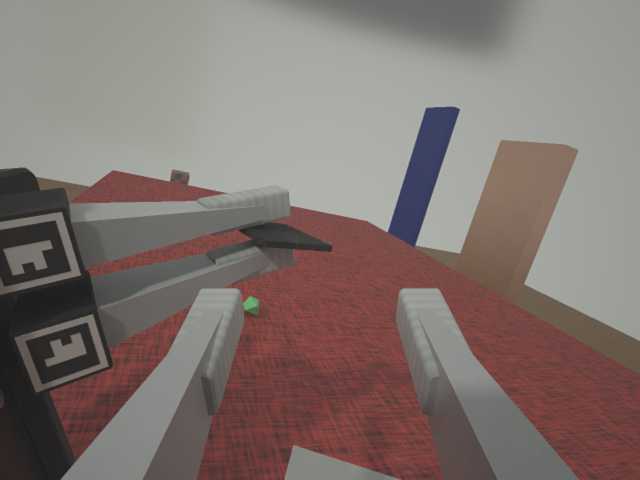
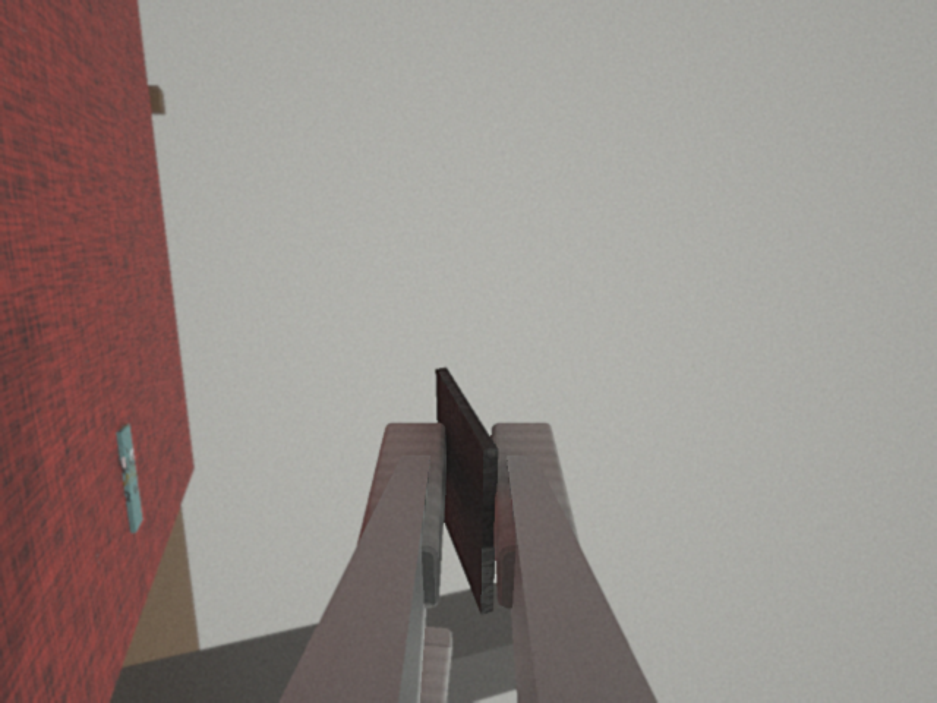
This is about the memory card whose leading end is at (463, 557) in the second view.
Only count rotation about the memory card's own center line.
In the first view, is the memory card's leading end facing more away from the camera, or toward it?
toward

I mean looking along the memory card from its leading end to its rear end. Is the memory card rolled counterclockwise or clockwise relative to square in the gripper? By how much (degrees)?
18° clockwise

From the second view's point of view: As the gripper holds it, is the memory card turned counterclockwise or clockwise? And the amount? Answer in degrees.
18° counterclockwise

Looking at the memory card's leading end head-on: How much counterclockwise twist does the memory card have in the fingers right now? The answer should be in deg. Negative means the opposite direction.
-18
